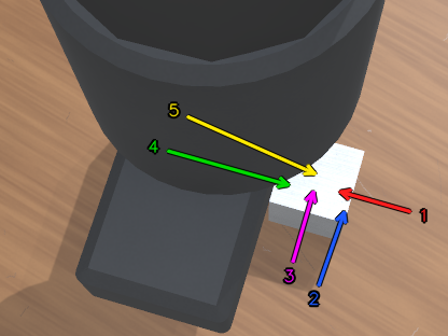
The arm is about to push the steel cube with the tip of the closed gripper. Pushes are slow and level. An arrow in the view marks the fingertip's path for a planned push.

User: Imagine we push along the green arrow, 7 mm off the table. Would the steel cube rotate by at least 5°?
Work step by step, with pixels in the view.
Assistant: The push goes from (168, 151) to (287, 184).
In the view, it goes mostly right.
The center of mass is at (315, 186). Projected to the push's height, it's at (314, 191).
The push's line passes through the center of mass.
Pushing right, through the center of mass, slides it with almost no turn.
Answer: No.
